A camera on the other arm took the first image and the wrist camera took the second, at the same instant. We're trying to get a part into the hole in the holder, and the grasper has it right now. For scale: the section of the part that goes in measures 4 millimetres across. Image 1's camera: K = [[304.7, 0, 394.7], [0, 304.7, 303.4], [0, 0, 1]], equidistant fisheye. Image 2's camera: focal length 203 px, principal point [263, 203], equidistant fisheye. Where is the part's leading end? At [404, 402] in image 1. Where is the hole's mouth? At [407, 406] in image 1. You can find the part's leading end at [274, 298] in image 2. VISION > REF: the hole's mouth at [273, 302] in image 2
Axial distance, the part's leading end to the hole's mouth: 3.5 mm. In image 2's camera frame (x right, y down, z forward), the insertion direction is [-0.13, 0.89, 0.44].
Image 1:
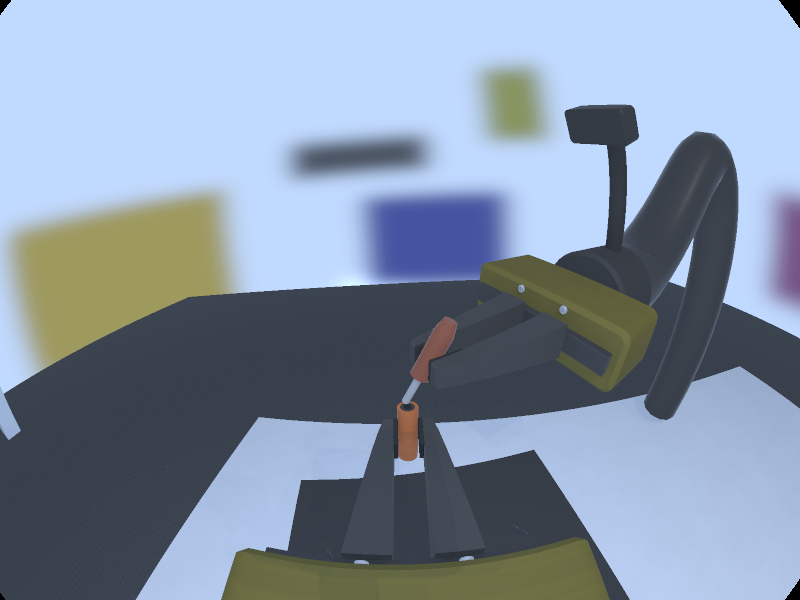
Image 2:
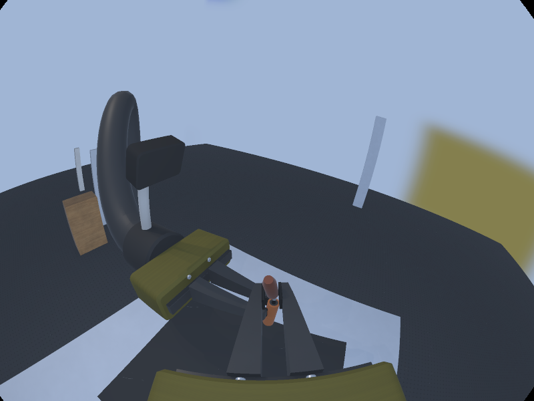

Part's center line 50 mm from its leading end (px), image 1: [450, 321]
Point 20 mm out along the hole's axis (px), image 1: [407, 374]
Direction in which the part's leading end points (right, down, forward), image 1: [-0.40, 0.86, 0.32]
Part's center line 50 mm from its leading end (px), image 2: [268, 280]
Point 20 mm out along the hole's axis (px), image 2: [277, 289]
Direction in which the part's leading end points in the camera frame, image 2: [0.13, 0.67, 0.73]
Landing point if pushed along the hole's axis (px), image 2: [273, 301]
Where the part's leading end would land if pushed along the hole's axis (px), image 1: [404, 407]

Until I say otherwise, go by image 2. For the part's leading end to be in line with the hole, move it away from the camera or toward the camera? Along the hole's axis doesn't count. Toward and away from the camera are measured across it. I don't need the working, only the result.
Toward

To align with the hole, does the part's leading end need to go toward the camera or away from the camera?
Toward

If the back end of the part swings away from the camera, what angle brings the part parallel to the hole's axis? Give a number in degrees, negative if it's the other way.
24.2

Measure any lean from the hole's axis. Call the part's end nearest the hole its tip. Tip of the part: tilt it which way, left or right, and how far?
8.6° to the left

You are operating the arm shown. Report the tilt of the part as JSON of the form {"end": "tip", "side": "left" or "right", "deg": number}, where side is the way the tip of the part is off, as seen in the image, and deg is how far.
{"end": "tip", "side": "right", "deg": 8.6}

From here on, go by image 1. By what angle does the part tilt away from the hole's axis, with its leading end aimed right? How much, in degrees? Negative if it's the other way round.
-25.3

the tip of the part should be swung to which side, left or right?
right
